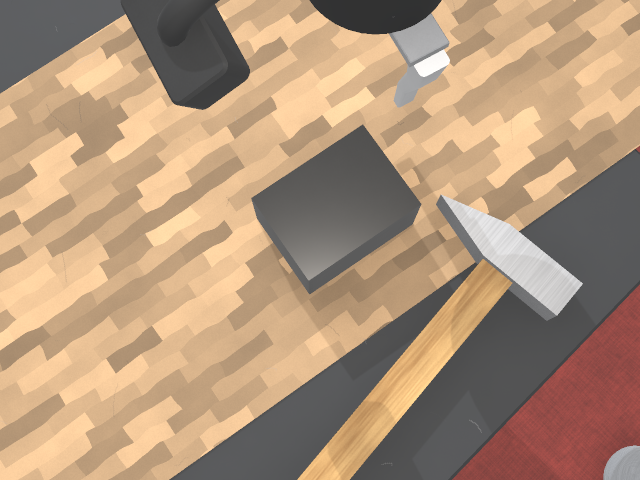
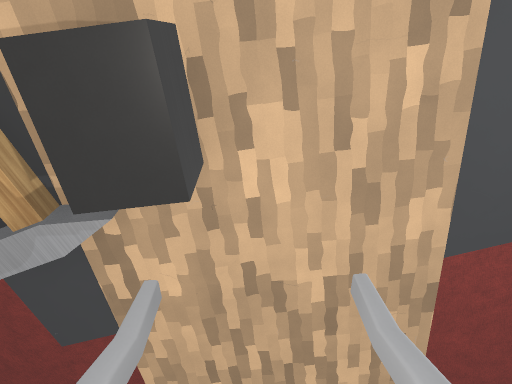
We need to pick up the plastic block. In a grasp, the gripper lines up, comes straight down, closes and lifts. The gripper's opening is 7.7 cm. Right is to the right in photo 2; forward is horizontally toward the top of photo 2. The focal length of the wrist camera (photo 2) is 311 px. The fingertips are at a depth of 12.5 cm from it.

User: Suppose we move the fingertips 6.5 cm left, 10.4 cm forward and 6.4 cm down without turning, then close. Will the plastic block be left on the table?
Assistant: Yes

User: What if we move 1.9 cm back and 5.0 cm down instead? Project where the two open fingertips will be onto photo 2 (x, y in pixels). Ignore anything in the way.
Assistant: (187, 251) and (321, 247)

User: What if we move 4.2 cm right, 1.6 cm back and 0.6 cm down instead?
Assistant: (264, 304) and (436, 298)

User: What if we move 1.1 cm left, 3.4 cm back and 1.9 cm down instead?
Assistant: (156, 313) and (309, 308)

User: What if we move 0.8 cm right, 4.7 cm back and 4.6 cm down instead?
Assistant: (203, 292) and (331, 288)

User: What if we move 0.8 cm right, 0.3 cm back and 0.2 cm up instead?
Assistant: (179, 298) and (370, 292)

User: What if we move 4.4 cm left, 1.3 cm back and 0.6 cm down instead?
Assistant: (67, 303) and (244, 297)

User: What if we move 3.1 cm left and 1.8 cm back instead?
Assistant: (93, 323) and (273, 317)

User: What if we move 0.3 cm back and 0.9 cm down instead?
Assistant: (166, 279) and (344, 274)
